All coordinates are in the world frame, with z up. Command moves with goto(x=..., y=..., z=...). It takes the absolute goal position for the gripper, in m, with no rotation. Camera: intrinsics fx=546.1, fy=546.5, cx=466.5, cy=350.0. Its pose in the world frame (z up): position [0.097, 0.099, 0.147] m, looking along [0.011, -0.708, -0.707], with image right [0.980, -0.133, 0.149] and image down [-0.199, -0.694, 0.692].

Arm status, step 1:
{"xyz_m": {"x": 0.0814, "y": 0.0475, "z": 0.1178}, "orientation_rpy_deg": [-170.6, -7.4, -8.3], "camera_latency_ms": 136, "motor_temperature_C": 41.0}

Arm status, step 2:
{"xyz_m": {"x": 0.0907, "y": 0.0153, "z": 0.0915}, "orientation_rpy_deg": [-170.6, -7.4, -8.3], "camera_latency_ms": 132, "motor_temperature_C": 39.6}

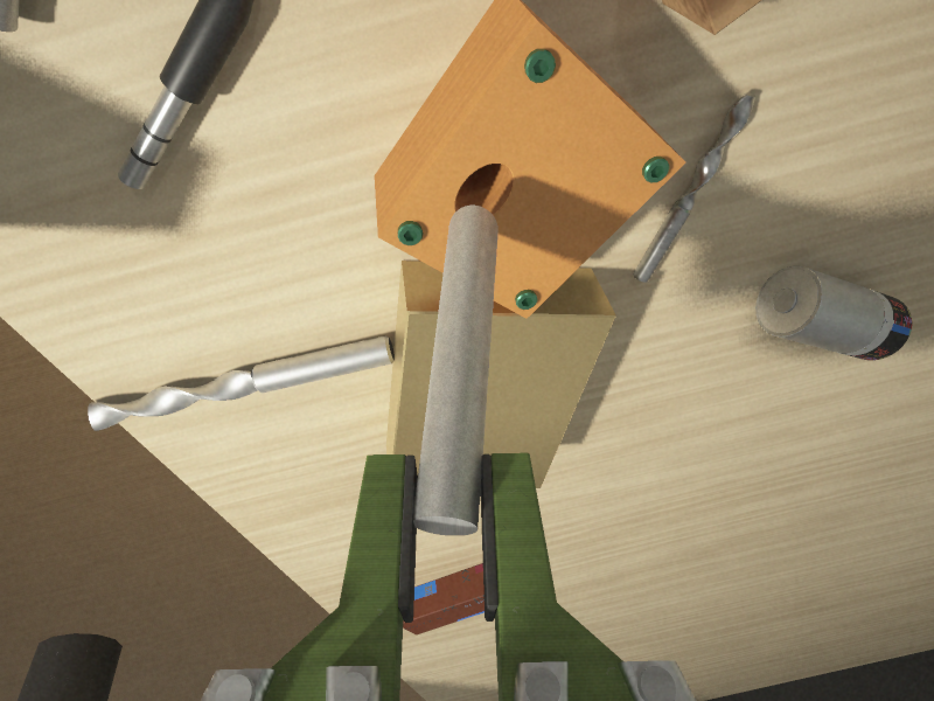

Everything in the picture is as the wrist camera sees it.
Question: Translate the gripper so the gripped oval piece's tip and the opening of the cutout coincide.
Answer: goto(x=0.0952, y=0.0174, z=0.0807)
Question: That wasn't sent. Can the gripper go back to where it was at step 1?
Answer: goto(x=0.0814, y=0.0475, z=0.1178)
